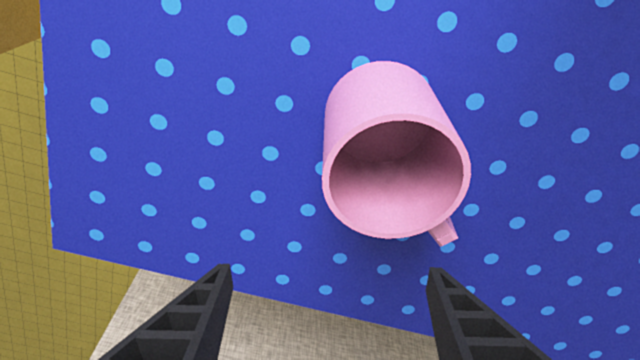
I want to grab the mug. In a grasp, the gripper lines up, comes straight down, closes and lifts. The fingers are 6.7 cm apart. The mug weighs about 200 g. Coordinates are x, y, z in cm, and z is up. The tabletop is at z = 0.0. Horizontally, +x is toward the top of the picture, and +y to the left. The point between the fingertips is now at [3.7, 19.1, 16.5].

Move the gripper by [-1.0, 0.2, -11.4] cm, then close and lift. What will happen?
It's held firmly, and lifts cleanly.

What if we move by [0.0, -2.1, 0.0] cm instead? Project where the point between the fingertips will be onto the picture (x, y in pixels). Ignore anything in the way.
[389, 278]

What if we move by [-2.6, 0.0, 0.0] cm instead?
[328, 326]

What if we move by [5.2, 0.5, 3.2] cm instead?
[308, 210]

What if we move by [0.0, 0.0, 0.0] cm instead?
[329, 276]

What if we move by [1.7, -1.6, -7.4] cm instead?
[364, 137]

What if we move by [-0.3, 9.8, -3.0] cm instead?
[92, 224]

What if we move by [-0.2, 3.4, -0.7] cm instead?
[236, 265]
